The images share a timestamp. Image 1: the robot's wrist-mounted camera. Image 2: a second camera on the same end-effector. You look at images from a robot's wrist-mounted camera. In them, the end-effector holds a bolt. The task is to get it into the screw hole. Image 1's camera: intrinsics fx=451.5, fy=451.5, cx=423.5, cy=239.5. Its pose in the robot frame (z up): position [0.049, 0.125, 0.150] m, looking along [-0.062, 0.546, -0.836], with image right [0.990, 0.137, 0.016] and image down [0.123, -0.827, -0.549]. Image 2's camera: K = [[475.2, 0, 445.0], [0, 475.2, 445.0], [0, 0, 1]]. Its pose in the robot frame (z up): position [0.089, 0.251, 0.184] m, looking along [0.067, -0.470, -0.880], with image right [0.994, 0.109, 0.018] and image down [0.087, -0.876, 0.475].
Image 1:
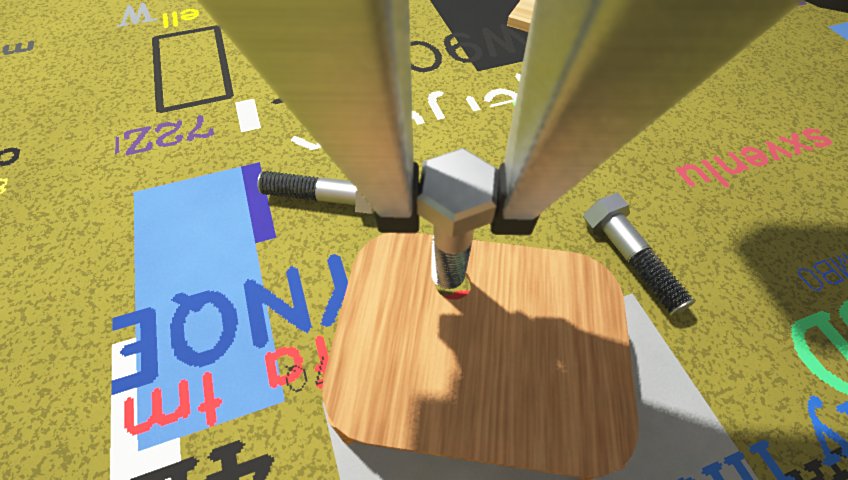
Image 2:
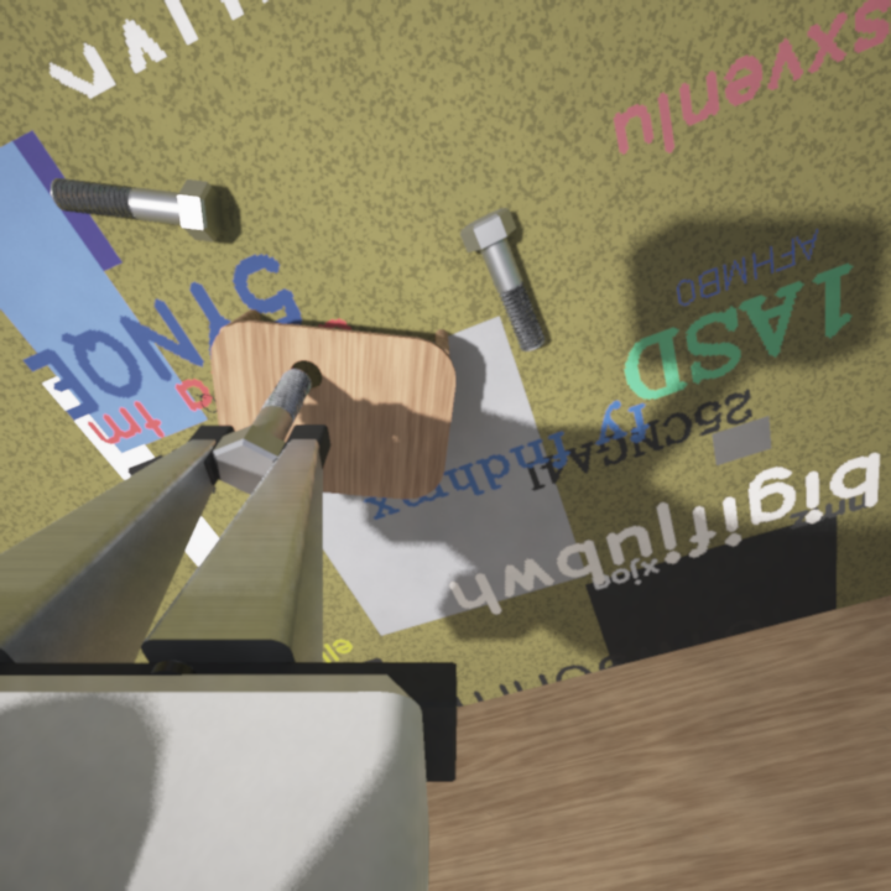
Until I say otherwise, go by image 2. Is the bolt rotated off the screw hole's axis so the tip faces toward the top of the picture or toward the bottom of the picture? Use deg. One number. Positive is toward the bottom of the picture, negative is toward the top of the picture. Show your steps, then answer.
Tip at x=296, y=381
30 mm back along its center line: x=269, y=431
If it were straight, that would be at x=268, y=420
The difference has a component of 10.9 px toward the bottom of the picture
At about 3.3 px/mm, that's 10.9 / 3.3 = 3.3 mm
Its back end leans asin(3.3 / 30) = 6° that way, so its tip points toward the top of the picture
Final answer: -6

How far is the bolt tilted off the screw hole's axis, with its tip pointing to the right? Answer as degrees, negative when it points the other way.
+1
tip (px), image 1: x=448, y=274
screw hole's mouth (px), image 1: x=453, y=283
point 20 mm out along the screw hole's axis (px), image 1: x=458, y=247
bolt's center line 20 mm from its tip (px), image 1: x=452, y=243
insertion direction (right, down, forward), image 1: [-0.02, 0.55, 0.84]
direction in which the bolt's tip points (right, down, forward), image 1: [0.01, 0.45, 0.89]
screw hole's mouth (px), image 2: x=305, y=375
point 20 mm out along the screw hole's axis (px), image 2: x=290, y=398
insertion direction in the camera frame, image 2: [-0.02, -0.47, 0.88]
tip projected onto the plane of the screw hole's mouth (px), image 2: x=301, y=376
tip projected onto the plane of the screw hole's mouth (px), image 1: x=447, y=283
